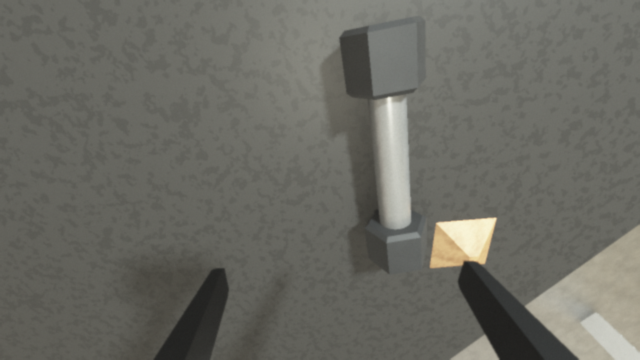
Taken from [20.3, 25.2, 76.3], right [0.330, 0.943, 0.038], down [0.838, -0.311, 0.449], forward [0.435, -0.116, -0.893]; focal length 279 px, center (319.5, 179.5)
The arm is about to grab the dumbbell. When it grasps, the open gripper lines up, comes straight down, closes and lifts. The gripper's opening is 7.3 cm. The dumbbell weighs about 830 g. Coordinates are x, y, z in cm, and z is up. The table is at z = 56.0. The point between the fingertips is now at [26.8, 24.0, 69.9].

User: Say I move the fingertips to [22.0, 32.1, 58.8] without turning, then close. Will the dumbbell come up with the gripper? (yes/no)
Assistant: no

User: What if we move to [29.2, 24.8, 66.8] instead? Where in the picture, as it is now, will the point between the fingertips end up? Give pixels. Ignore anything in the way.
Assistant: [369, 255]

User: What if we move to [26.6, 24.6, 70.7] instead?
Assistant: [366, 287]
